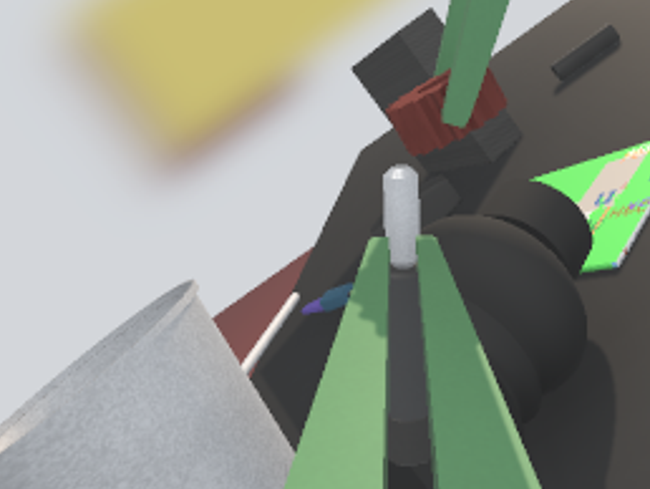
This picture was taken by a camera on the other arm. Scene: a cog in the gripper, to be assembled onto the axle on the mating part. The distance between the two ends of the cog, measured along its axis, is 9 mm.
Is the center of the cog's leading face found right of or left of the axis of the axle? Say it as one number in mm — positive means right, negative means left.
10.5

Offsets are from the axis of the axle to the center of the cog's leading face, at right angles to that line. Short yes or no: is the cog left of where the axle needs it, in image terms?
No

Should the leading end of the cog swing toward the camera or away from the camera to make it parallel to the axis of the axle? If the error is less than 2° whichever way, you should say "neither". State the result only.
Toward

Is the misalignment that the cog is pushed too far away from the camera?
Yes

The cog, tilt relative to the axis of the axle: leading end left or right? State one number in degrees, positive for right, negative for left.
27

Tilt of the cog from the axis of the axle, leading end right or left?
Right
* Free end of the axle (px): [400, 166]
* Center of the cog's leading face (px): [457, 127]
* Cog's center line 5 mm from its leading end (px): [444, 103]
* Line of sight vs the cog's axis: 79°
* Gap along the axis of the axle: 5.8 mm
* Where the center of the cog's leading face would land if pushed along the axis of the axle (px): [458, 158]
